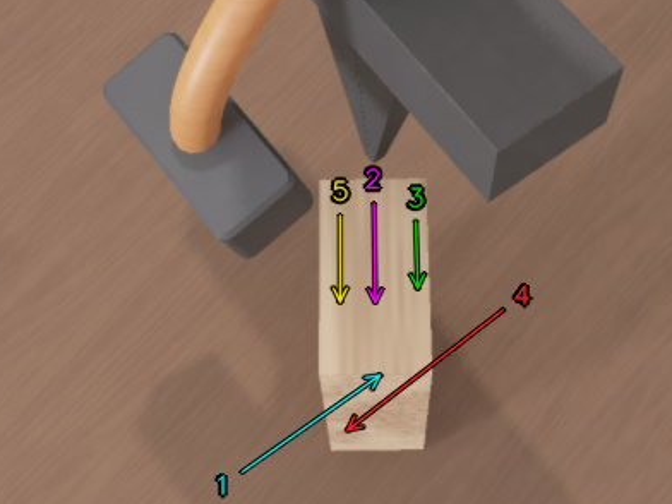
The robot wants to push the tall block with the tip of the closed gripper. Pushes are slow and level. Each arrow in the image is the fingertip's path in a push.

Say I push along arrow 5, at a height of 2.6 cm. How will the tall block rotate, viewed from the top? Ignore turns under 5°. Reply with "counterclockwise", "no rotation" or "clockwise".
counterclockwise
